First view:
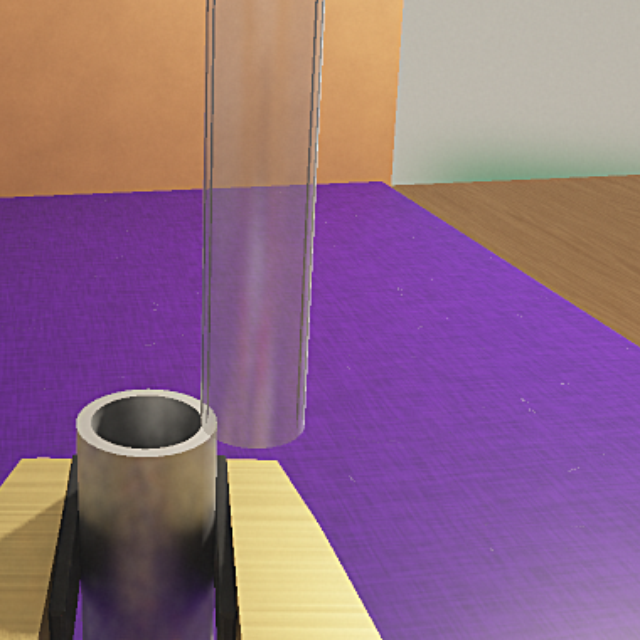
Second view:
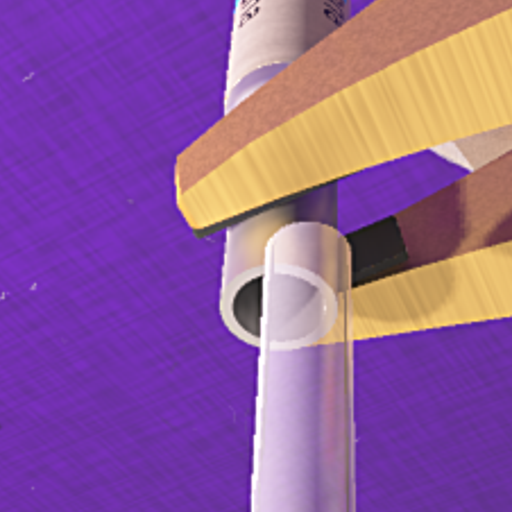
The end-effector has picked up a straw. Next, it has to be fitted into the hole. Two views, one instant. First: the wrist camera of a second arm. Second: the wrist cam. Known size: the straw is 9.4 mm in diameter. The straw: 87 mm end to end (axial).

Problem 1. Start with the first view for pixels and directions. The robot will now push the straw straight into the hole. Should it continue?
Not yet. Shift the straw 10.0 mm left and 7.7 mm farther from the camera. Then slide it straight in.
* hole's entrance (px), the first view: [146, 420]
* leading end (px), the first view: [252, 422]
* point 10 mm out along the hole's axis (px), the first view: [146, 328]
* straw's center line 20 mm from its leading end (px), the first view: [258, 209]
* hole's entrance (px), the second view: [279, 308]
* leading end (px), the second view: [308, 254]
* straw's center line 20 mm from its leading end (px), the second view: [305, 386]
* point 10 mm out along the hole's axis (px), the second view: [276, 368]
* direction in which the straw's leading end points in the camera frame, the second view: [0.01, -0.67, 0.74]
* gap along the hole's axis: 4.2 mm
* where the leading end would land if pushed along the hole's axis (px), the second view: [308, 230]
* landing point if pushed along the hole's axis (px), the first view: [250, 463]
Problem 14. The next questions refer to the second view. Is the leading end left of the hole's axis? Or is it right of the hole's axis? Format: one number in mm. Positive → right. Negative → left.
3.1
